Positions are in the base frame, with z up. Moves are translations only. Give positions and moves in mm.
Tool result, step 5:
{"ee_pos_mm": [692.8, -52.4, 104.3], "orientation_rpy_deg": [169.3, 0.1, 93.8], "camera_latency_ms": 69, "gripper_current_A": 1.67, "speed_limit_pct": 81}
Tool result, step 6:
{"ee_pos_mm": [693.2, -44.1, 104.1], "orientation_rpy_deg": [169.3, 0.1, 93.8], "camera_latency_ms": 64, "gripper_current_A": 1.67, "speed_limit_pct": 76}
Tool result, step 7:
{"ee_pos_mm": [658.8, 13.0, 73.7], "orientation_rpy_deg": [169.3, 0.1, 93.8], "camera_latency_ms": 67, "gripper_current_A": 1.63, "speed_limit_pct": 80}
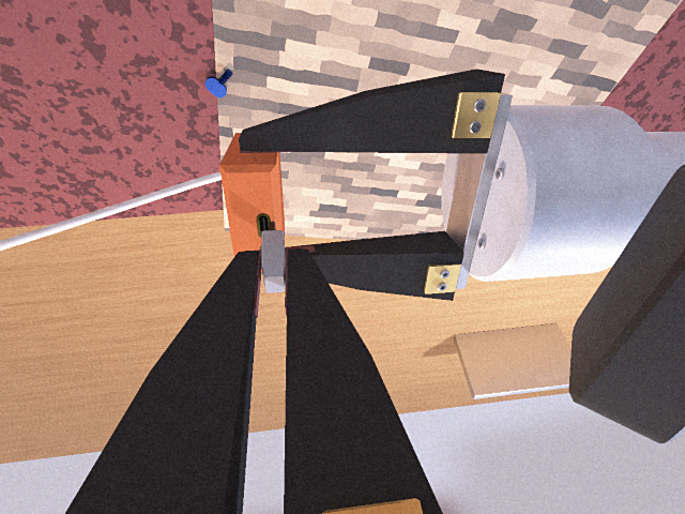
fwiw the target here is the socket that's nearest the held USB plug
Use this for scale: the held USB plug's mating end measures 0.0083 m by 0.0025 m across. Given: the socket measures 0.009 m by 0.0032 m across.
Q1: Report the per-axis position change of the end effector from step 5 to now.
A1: [-34.0, 65.4, -30.6]

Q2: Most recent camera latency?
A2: 67 ms

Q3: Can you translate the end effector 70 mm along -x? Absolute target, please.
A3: [588.8, 13.0, 73.7]
